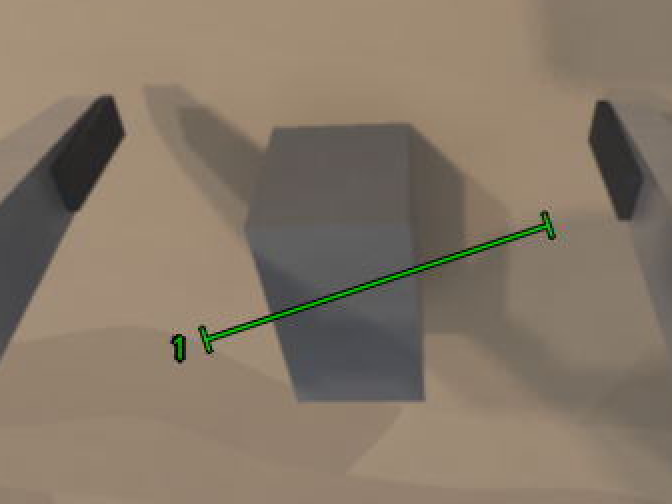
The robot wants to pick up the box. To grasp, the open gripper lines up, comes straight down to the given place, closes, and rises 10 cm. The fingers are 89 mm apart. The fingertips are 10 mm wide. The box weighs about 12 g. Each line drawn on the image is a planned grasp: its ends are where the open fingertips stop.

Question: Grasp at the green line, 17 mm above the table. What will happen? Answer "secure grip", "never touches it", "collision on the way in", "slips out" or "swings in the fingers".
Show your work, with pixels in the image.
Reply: Open fingertips: (205, 339) and (548, 225)
Way in: clear.
The fingers overlap it by 7 mm from their tips.
Width at the pads: 37 mm
Once gripped, the pads press on it about 15° from head-on.
Weight: about 12 g
Center of mass: (351, 268), 1 mm horizontally from the middle of where it's gripped
The pads can hold that.
Answer: secure grip
